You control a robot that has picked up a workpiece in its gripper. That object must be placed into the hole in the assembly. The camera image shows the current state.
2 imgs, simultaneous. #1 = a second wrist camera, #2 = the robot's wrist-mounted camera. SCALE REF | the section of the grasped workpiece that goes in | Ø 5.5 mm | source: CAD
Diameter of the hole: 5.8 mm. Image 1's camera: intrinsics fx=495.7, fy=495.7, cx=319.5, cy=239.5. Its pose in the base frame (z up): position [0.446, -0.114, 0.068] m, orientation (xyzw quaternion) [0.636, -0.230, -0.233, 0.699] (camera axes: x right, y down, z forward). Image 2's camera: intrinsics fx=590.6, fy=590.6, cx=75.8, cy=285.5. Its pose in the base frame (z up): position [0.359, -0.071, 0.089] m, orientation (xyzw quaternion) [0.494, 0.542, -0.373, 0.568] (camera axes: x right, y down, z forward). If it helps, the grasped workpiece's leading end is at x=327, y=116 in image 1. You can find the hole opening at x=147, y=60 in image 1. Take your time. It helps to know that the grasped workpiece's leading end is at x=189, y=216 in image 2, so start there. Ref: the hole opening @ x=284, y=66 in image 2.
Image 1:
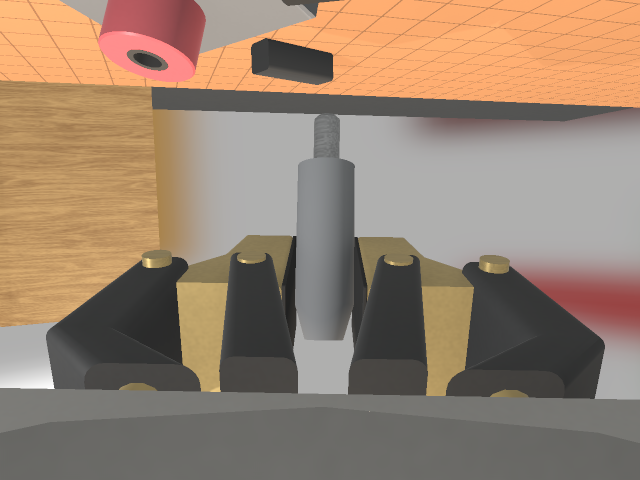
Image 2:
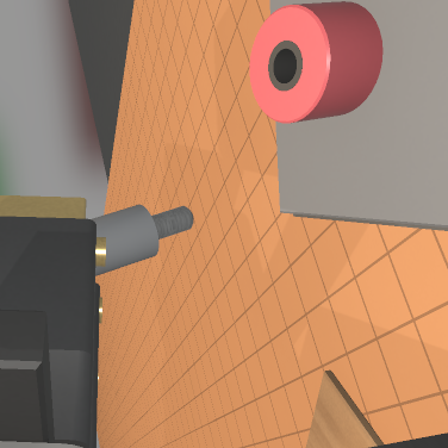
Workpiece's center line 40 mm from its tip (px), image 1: x=324, y=305
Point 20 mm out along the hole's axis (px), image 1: x=126, y=151
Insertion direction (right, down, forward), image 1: [0.16, -0.98, 0.15]
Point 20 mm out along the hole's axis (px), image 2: x=188, y=76
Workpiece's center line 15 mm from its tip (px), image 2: x=129, y=236
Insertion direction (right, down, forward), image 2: [0.91, -0.22, 0.36]
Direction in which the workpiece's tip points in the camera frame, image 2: [0.92, -0.31, 0.25]
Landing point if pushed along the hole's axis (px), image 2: x=204, y=213
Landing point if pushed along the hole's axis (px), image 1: x=330, y=98
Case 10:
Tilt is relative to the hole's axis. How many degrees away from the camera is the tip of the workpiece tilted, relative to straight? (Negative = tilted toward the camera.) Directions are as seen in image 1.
2°
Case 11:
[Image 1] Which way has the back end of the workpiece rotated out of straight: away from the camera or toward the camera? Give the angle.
Toward the camera, 2°
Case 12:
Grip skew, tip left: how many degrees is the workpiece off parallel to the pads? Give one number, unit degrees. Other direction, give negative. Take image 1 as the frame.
0
